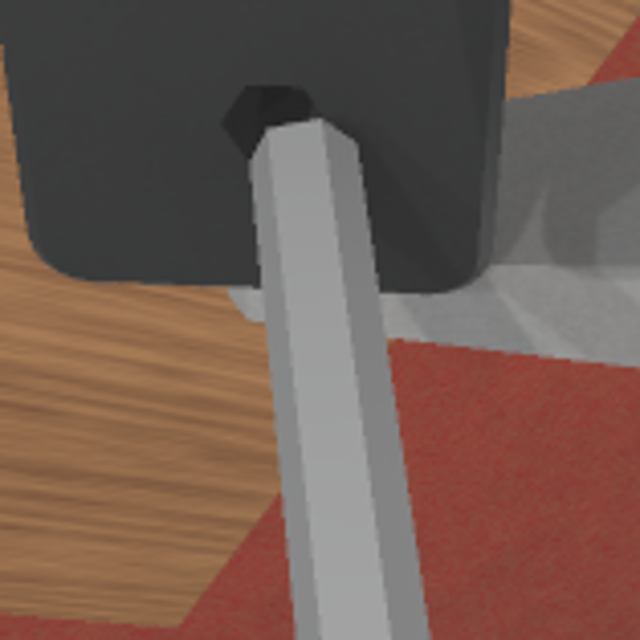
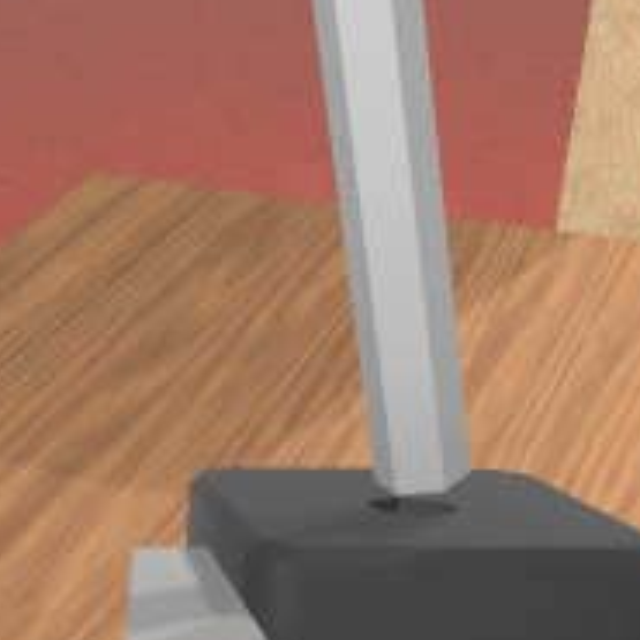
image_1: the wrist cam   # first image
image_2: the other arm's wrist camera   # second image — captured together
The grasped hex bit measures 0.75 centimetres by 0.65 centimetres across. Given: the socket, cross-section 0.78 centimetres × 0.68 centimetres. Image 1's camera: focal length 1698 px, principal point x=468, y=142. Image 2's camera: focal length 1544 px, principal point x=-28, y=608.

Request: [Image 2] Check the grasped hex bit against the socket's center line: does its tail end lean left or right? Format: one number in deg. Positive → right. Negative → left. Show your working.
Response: Tip at x=423, y=481
30 mm back along its center line: x=379, y=107
If it were straight, that would be at x=459, y=93
The difference has a component of 76.3 px left
At about 13.8 px/mm, that's 76.3 / 13.8 = 5.5 mm
Its tail end leans asin(5.5 / 30) = 11° that way, so its tip points right
Answer: -11
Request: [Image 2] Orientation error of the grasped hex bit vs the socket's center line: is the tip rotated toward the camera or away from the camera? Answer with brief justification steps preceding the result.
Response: If it were straight, the grasped hex bit would be seen about 80° from end-on
It's seen about 67° from end-on
Its tail end leans 80 - 67 = 13° toward the camera, so its tip points away from the camera
Answer: Away
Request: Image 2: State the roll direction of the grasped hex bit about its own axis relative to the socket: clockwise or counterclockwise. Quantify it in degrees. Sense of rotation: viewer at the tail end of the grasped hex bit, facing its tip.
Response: 10 degrees counterclockwise
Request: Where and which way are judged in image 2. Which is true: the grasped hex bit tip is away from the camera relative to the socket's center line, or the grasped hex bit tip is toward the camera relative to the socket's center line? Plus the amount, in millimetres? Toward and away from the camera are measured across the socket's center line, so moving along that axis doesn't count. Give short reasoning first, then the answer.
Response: Image 2: tip at x=423, y=481, socket at x=412, y=506
Image 1: tip at x=302, y=147, socket at x=275, y=125
Let g be the gap along the axis, d the offset away from image 2's camera, and s the offset to the right in image 2
s ≈ 0.7 mm
In image 2 it looks 2.1 mm out along the axis: 0.98 g + 0.19 d = 2.1
In image 1 it looks 2.1 mm across the axis (right is positive): -0.99 d + 0.17 s = 2.1
Solving: g = 2.5 mm, d = -2.0 mm
Answer: 2.0 mm toward
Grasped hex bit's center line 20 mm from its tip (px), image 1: x=333, y=397
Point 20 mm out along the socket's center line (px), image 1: x=245, y=318
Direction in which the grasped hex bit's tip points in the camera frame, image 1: [-0.16, -0.77, 0.61]
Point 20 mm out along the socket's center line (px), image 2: x=435, y=260
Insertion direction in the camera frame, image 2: [-0.01, 0.96, 0.27]
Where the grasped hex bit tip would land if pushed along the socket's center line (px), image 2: x=420, y=511
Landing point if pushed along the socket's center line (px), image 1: x=305, y=126
